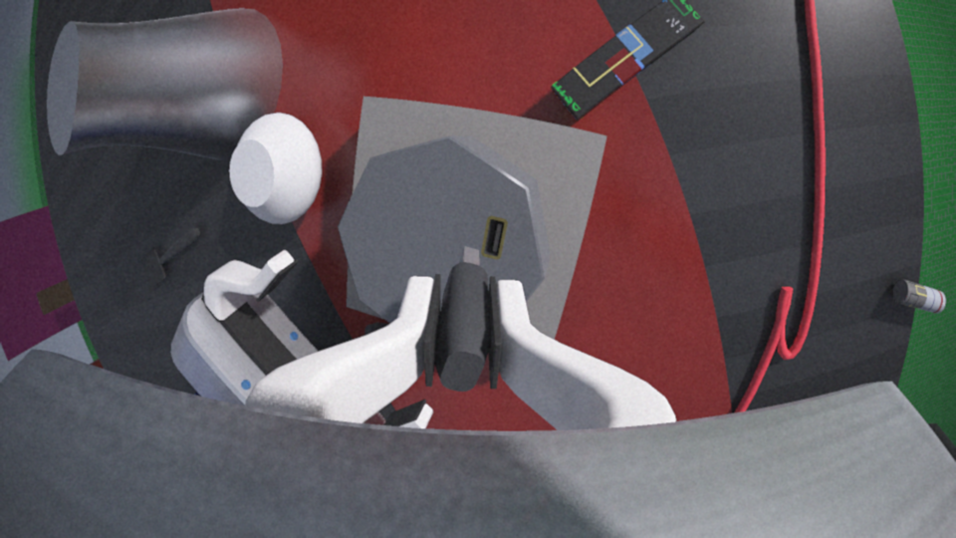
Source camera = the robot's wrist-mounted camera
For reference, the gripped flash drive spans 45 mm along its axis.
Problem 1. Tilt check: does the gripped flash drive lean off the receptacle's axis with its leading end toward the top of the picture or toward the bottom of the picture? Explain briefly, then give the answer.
Leading end at [465, 265]
30 mm back along its center line: [463, 327]
If it were straight, that would be at [428, 307]
The difference has a component of 18.2 px toward the bottom of the picture
At about 4.01 px/mm, that's 18.2 / 4.01 = 4.5 mm
Its back end leans asin(4.5 / 30) = 9° that way, so its leading end points toward the top of the picture
Answer: up
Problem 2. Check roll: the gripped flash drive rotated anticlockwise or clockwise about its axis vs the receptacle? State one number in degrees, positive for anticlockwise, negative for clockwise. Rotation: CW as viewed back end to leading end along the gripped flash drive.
-9
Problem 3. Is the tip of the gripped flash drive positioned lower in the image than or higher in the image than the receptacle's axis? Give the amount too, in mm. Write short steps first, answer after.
Leading end at [465, 265], receptacle at [494, 238]
Gap along the axis ≈ 20.0 mm
Pushed straight in, it lands at [481, 247]
Its miss has a component of 10.1 px toward the bottom of the picture
Scale that way ≈ 2.86 px/mm
Offset = 10.1 / 2.86 = 3.5 mm
Answer: 3.5 mm lower
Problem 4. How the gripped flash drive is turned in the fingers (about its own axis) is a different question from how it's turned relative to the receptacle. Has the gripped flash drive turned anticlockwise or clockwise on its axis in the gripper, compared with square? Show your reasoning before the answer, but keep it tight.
Across its leading end, its midline runs from [458, 263] to [473, 267]
Square in the fingers, that would run from [458, 265] to [473, 265]
So it's rolled about 15° clockwise
Answer: clockwise
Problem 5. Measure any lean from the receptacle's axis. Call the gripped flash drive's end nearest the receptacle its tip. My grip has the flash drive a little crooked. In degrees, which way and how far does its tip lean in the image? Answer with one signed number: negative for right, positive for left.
15°
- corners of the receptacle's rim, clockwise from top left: [490, 218], [504, 221], [497, 257], [483, 253]
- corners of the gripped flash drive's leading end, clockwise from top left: [464, 245], [479, 249], [467, 284], [452, 280]
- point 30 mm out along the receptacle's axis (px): [470, 265]
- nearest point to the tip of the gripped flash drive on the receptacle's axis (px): [479, 255]
